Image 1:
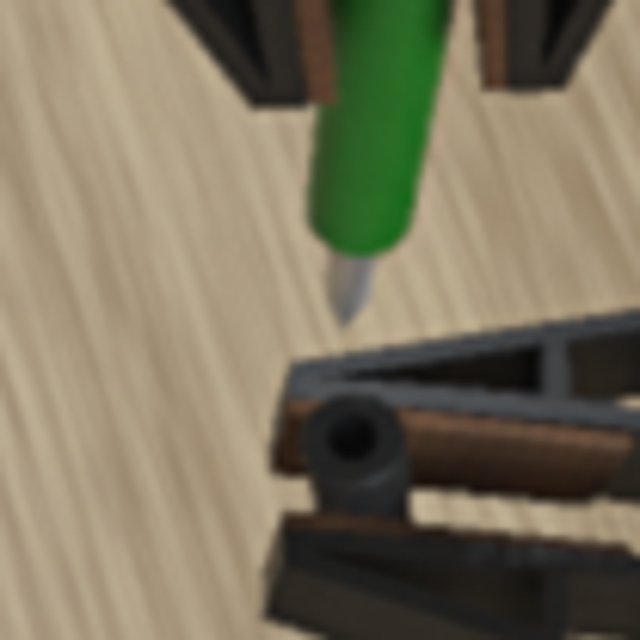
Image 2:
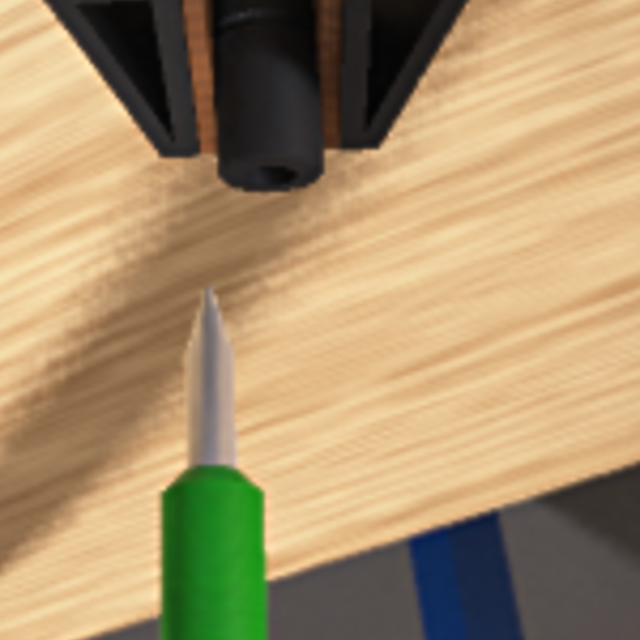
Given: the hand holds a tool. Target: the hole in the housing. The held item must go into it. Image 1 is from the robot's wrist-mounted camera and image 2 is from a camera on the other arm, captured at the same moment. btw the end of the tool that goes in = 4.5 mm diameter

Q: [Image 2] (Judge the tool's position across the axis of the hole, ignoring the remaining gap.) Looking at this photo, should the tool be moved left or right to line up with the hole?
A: It should be moved right.
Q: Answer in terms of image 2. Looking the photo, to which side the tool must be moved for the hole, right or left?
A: Right
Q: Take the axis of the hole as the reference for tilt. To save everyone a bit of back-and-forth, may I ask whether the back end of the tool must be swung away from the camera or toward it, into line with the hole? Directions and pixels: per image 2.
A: Away
